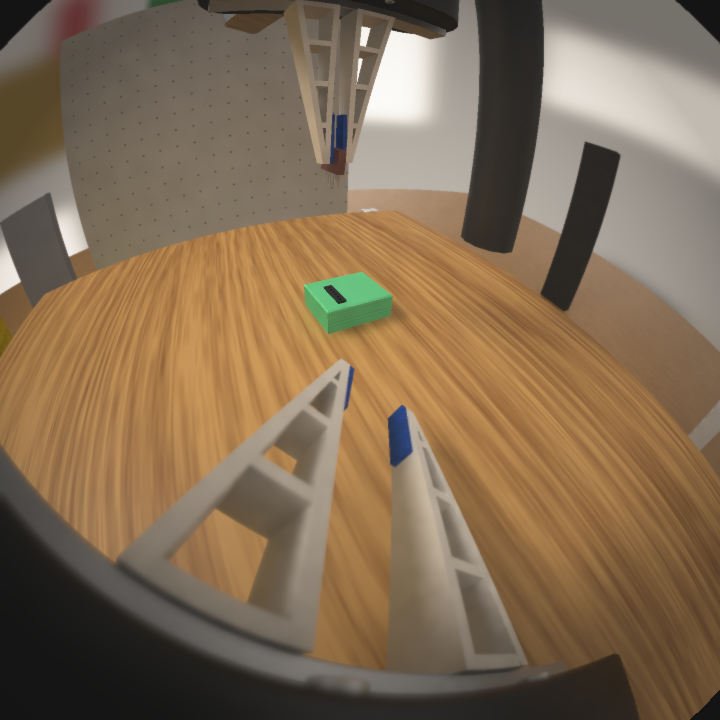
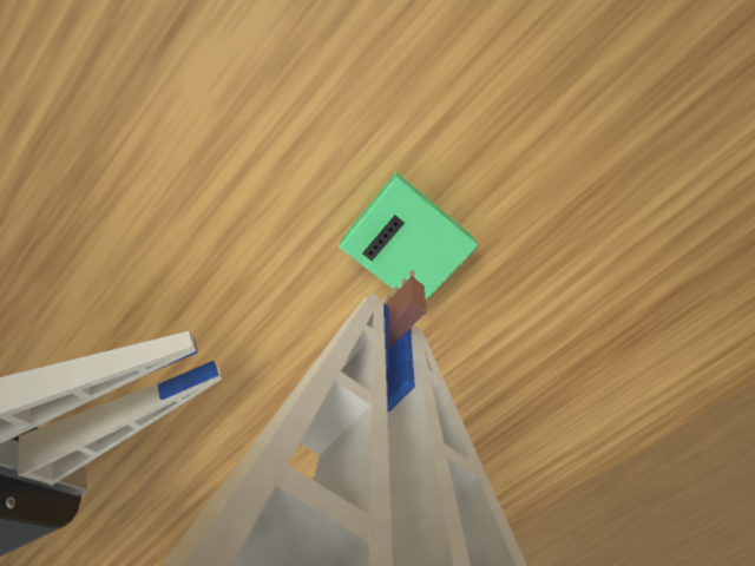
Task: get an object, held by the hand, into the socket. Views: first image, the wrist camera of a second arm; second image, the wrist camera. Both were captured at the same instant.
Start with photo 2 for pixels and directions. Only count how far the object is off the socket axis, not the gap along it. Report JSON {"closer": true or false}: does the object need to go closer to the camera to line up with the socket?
{"closer": false}
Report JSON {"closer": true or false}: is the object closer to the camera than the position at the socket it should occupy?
{"closer": true}
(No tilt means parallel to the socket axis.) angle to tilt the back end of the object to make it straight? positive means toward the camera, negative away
+5°
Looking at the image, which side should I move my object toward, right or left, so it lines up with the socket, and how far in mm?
Left, 4 mm
